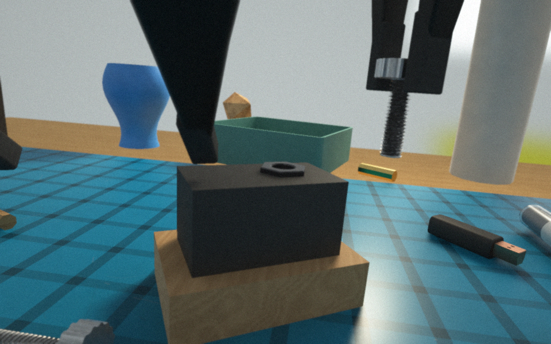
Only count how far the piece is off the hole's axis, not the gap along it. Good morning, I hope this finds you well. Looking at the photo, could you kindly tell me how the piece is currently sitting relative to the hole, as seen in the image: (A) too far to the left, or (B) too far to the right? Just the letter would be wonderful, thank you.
B
